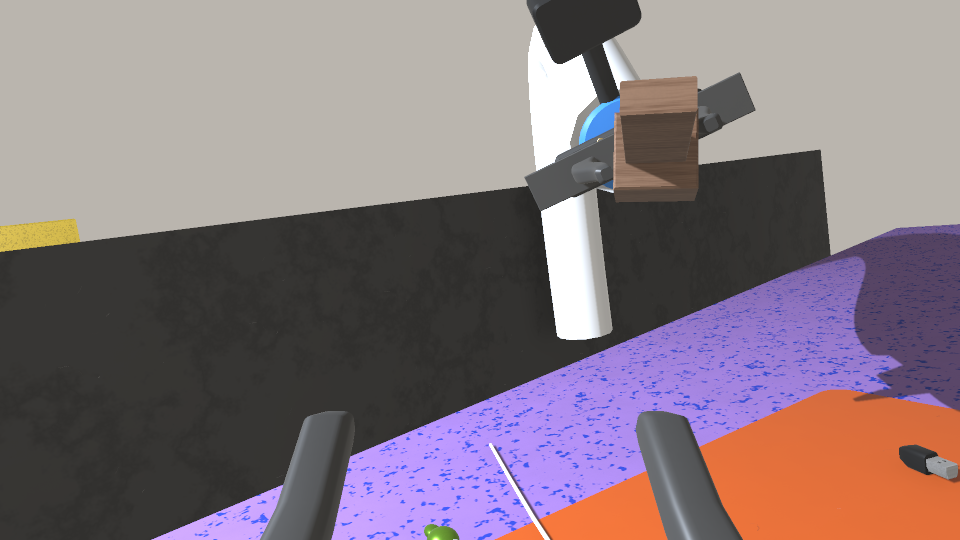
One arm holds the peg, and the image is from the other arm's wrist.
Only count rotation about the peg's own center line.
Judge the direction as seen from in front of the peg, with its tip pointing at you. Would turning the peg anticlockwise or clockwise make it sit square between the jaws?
Anticlockwise

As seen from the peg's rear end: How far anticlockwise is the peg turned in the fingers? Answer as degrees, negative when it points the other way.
+25

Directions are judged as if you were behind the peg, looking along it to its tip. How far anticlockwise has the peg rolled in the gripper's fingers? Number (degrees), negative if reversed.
+25

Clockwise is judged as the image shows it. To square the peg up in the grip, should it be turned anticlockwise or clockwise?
Anticlockwise
